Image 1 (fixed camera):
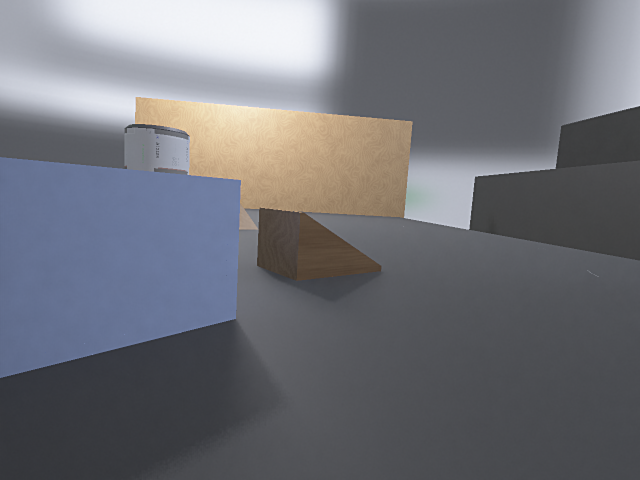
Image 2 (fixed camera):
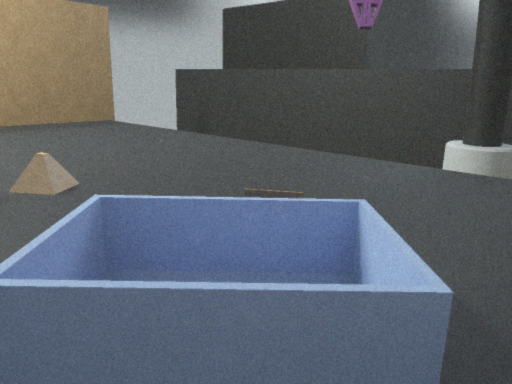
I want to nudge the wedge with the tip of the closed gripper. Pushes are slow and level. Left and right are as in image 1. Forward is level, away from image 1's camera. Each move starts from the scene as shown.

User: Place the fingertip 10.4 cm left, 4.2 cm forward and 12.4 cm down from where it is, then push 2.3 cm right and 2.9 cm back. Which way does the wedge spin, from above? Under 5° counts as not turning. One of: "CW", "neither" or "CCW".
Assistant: CCW

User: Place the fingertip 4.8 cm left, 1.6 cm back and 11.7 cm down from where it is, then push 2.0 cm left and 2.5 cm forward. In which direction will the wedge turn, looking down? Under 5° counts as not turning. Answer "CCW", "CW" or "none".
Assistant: none

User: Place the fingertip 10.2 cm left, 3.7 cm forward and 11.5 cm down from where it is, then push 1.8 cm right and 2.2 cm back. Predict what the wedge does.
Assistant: It slides, and turns counterclockwise by about 15° (seen from above).

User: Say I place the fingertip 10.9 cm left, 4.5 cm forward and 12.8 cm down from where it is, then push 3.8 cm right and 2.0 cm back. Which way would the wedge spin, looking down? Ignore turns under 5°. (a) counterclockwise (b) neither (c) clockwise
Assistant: c
